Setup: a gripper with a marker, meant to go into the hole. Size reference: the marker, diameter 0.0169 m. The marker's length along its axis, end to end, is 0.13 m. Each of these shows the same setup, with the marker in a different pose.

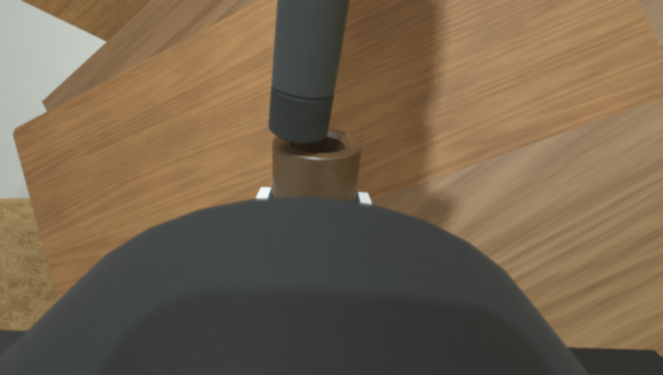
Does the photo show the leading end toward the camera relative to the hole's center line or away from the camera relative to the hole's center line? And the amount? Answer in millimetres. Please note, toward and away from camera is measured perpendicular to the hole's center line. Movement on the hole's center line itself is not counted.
Toward, 7 mm

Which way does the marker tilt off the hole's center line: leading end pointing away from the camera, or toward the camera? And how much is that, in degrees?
Away, 3.7 deg

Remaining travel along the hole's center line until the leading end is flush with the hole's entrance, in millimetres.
5 mm

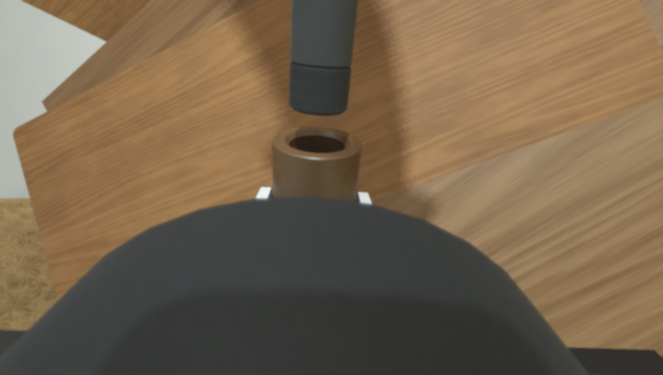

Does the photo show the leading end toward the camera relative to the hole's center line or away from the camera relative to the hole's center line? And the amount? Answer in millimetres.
Toward, 2 mm

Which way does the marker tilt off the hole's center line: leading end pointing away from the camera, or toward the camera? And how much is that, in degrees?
Toward, 2.1 deg

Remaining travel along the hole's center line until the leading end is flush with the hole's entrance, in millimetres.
10 mm

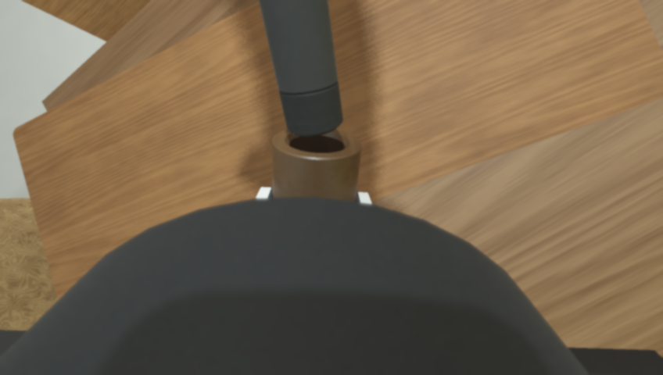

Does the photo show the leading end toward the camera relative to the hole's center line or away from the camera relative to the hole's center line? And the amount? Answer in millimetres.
Toward, 2 mm

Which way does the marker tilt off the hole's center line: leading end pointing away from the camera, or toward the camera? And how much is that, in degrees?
Away, 3.8 deg

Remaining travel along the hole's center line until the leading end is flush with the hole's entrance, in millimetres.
5 mm

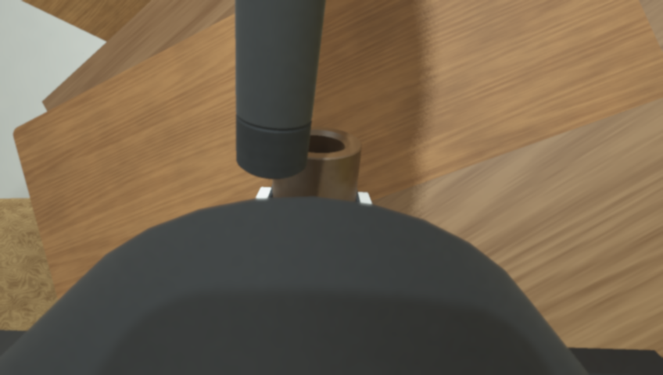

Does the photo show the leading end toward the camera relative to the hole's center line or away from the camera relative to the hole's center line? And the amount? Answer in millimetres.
Toward, 24 mm

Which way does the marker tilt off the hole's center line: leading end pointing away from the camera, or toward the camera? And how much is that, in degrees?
Away, 4.8 deg

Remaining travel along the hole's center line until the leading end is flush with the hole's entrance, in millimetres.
3 mm
